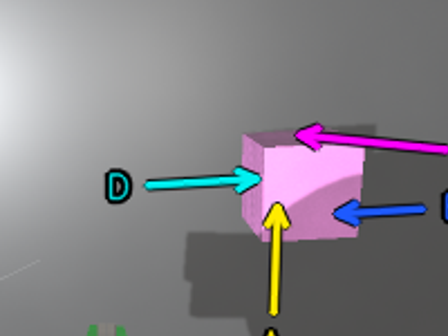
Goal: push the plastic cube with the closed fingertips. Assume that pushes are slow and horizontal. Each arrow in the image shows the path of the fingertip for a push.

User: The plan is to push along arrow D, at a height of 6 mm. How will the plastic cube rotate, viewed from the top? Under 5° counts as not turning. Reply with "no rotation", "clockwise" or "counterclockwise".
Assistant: no rotation
